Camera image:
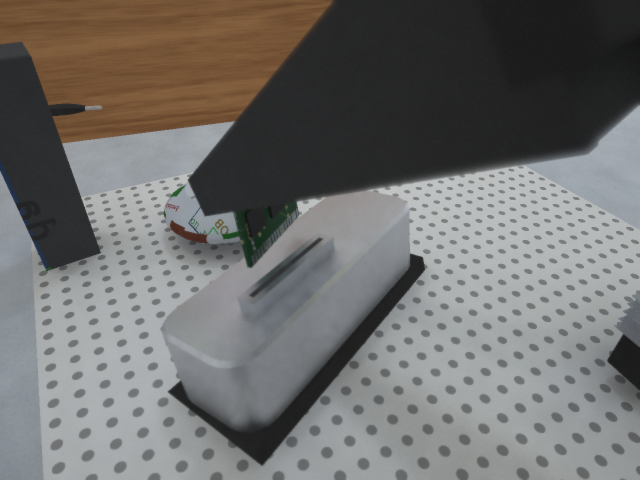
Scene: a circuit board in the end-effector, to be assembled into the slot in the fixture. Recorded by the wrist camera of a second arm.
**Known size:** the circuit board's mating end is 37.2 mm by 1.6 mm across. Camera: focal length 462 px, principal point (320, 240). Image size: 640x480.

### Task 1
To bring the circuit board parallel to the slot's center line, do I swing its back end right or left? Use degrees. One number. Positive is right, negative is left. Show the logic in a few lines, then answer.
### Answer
Leading end at (275, 239)
10 mm back along its center line: (270, 216)
If it were straight, that would be at (270, 216)
The difference has a component of 0.5 px left
At about 2.81 px/mm, that's 0.5 / 2.81 = 0.2 mm
Its back end leans asin(0.2 / 10) = 1° that way, so its leading end points right
=> 1

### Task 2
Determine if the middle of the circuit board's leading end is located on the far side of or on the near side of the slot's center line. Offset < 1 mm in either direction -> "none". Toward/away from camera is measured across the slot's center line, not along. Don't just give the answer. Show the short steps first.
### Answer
Leading end at (275, 239), slot at (288, 265)
Gap along the axis ≈ 0.9 mm
Pushed straight in, it lands at (276, 241)
Its miss has a component of 25.2 px to the far side
Scale that way ≈ 1.53 px/mm
Offset = 25.2 / 1.53 = 16.5 mm
=> Far side

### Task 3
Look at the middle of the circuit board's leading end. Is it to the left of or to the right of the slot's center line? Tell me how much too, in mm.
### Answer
Left, 2.9 mm

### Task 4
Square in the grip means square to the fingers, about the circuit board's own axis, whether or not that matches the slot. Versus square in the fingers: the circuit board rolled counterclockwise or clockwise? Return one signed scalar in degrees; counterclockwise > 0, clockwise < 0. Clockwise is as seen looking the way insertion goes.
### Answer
19

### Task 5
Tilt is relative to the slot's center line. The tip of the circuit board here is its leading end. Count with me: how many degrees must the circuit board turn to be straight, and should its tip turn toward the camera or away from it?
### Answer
2 degrees, away from the camera.

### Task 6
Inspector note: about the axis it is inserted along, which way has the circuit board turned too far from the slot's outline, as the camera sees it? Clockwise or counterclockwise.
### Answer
counterclockwise
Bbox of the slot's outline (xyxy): [248, 237, 323, 297]
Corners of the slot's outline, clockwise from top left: (248, 295), (319, 237), (323, 238), (253, 297)
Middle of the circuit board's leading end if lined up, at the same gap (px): (288, 262)
